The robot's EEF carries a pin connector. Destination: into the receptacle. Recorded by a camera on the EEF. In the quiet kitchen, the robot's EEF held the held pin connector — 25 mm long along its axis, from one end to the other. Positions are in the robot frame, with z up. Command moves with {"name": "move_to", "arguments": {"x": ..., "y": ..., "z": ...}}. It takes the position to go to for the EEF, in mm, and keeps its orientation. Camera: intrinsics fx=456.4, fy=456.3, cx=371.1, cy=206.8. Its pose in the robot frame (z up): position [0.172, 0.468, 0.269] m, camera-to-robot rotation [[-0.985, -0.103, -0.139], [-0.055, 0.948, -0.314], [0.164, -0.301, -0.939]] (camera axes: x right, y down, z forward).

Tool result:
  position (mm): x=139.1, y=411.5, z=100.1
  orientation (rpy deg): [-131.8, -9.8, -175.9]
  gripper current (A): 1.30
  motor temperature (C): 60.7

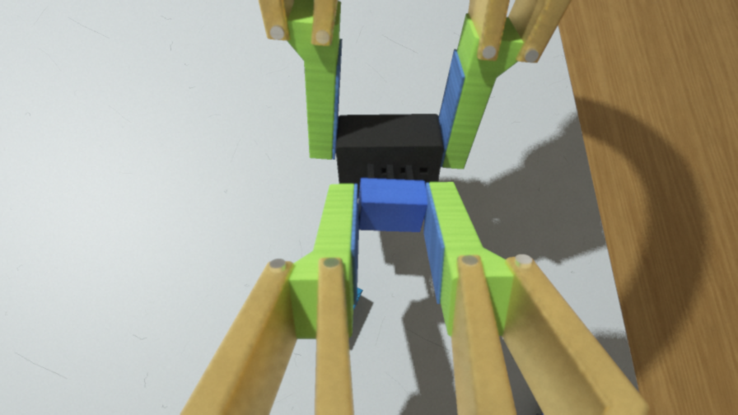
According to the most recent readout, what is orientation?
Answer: [-131.8, -9.8, -175.9]
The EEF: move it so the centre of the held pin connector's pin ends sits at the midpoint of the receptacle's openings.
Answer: {"name": "move_to", "arguments": {"x": 131.6, "y": 411.4, "z": 98.0}}
